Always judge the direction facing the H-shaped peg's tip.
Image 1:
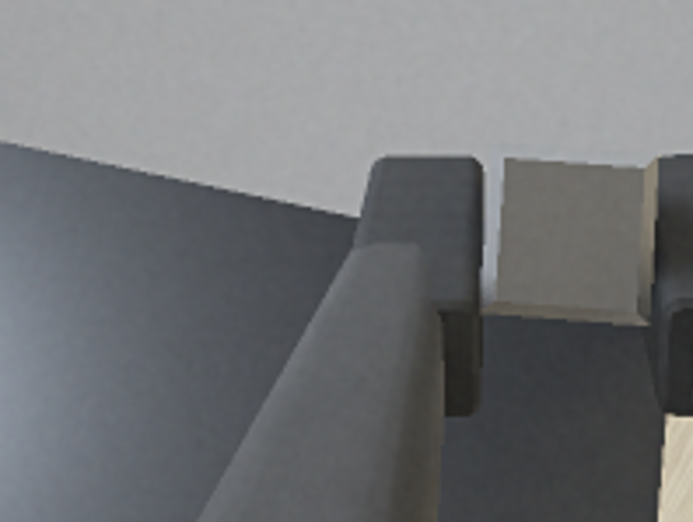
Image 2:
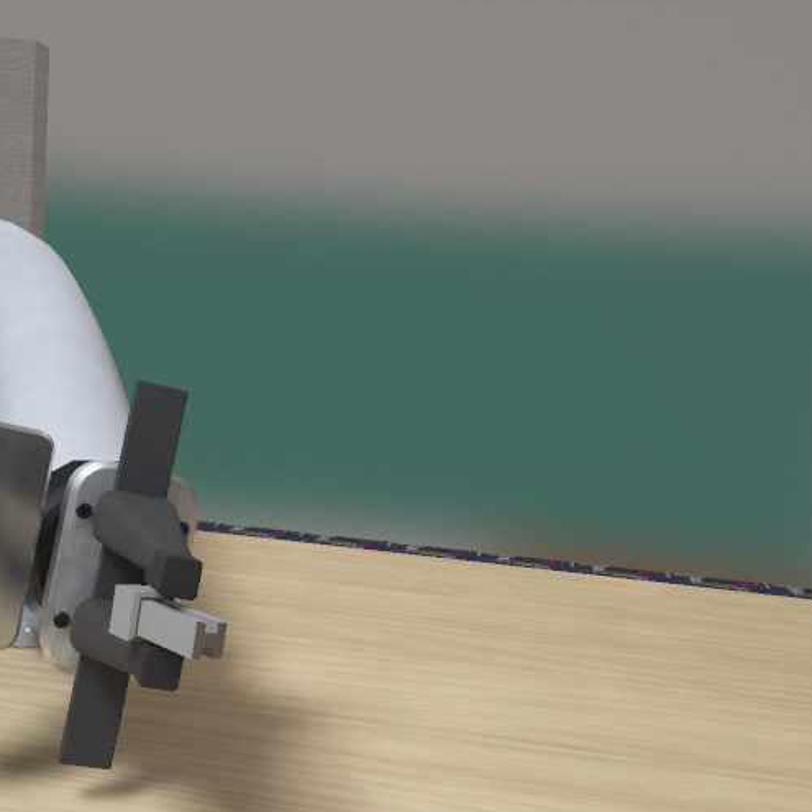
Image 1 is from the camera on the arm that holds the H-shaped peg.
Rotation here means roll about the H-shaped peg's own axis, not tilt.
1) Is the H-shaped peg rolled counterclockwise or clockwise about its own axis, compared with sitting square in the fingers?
Counterclockwise
